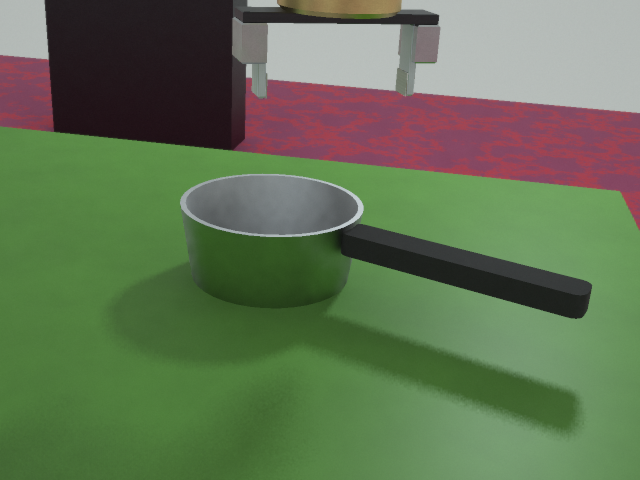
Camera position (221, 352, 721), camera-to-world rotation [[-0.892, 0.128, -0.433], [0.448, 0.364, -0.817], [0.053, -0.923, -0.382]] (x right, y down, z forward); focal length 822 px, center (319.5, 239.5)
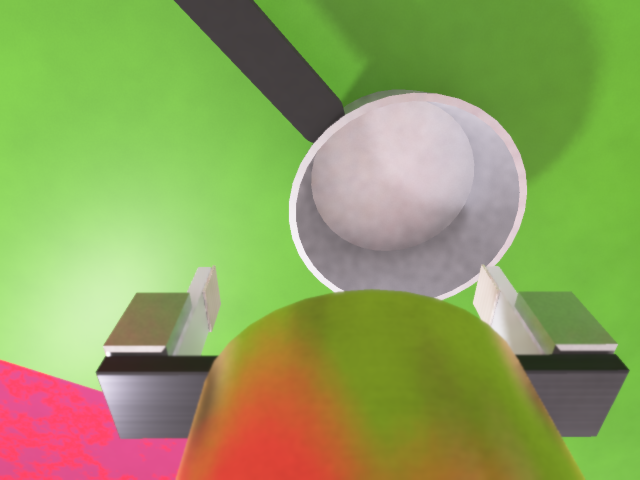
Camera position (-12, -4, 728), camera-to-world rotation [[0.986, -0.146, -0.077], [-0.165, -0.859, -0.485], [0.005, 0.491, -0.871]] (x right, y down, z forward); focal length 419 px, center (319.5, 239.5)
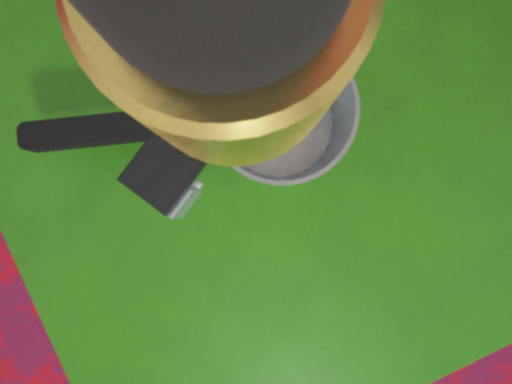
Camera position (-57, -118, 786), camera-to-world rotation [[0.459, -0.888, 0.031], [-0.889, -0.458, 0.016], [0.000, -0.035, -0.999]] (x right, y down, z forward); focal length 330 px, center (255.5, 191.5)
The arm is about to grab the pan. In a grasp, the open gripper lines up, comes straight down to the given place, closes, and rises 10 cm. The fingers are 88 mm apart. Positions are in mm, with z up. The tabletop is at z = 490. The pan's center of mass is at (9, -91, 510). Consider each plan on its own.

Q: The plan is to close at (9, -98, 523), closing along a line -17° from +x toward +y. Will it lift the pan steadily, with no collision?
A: No

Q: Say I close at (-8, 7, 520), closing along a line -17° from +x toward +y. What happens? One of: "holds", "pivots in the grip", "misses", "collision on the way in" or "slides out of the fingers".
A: collision on the way in

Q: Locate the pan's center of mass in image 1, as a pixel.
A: (287, 249)
